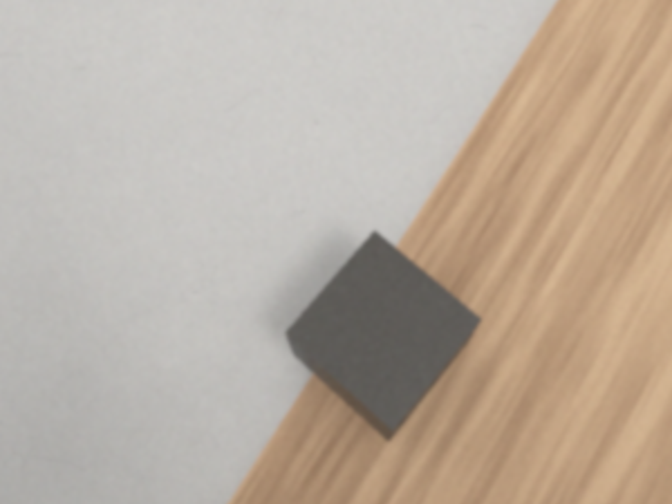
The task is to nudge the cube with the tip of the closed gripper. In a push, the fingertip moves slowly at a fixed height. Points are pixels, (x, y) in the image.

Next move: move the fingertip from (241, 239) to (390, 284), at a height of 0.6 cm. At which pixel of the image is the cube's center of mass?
(381, 338)

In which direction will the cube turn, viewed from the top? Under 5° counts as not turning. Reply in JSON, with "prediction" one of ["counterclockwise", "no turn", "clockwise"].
{"prediction": "clockwise"}
